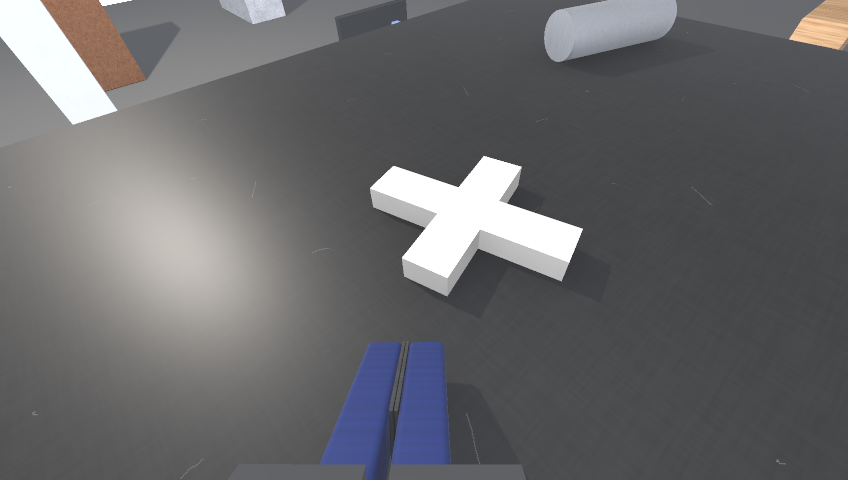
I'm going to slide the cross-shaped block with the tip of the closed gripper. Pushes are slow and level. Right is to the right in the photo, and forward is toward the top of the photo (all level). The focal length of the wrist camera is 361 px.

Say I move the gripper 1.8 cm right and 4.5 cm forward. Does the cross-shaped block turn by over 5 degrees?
No

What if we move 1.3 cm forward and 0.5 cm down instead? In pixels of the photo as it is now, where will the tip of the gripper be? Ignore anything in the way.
(408, 328)

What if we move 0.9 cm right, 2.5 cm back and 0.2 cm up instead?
(435, 443)

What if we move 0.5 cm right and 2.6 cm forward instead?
(422, 290)
